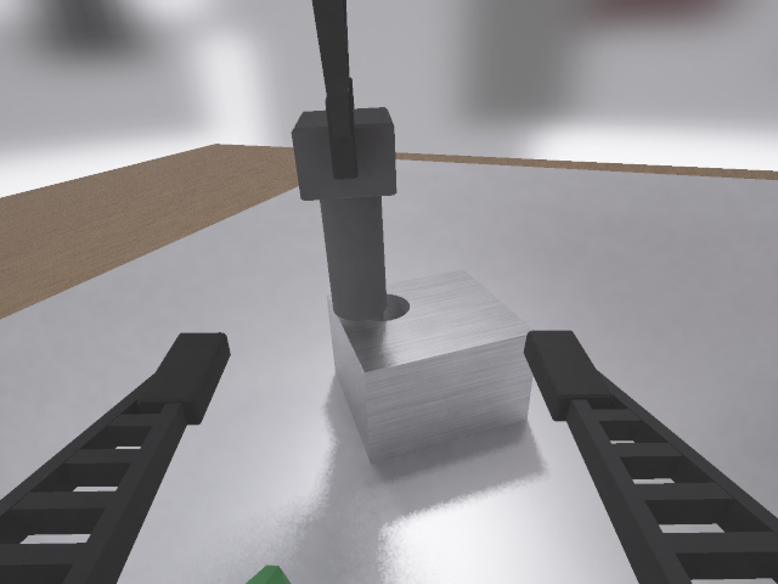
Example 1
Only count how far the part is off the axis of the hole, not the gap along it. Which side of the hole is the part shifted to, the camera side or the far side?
The camera side, 7 mm.
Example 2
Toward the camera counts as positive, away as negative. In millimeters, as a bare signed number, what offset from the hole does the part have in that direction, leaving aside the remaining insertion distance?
7
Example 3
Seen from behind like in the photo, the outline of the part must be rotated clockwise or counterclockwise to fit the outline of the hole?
counterclockwise
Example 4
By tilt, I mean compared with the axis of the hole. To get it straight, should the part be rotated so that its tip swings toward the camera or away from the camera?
Toward the camera
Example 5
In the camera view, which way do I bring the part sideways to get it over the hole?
To the right
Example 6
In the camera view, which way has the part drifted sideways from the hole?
To the left
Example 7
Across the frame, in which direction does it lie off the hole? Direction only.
left
